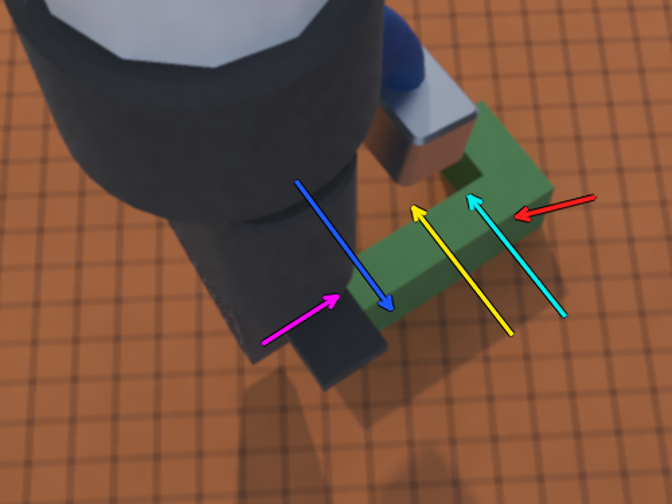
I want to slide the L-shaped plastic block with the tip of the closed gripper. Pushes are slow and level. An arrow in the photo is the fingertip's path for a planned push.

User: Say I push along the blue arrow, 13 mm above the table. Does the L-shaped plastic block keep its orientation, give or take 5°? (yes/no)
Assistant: no
